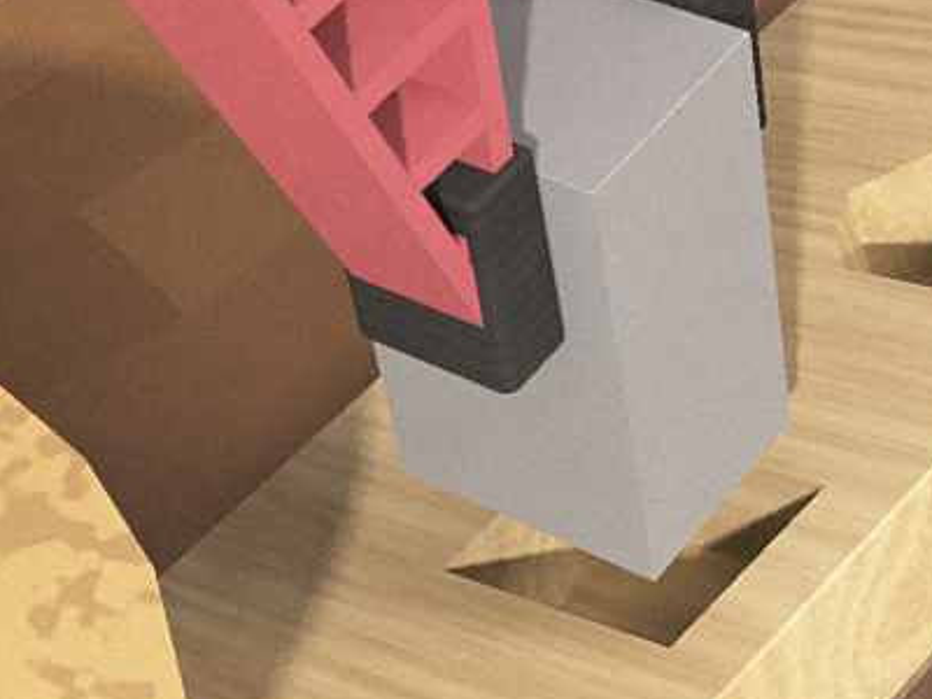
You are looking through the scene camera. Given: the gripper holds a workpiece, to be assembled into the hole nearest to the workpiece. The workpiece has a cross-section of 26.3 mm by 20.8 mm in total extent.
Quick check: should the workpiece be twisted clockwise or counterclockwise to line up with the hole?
clockwise

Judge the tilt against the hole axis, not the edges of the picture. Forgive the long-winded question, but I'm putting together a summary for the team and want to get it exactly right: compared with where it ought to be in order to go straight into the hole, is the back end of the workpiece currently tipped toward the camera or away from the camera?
Toward

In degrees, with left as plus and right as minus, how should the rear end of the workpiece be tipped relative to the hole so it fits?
+8°

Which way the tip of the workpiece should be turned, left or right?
It should be turned to the right.
